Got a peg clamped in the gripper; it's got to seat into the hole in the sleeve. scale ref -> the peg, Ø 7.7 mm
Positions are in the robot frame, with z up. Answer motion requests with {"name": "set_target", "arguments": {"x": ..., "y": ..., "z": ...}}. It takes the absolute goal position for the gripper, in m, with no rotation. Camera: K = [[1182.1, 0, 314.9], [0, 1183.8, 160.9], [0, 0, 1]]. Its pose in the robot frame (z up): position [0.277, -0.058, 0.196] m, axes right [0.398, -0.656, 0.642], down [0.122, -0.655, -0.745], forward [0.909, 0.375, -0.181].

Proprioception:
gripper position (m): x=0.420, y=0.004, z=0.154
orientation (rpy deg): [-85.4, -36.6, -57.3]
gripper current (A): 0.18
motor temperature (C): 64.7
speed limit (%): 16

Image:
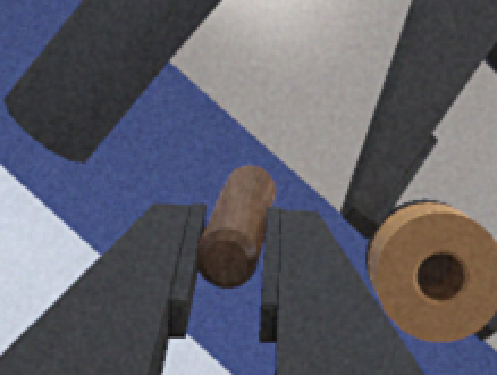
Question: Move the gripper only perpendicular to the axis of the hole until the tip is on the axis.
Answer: {"name": "set_target", "arguments": {"x": 0.436, "y": -0.026, "z": 0.162}}
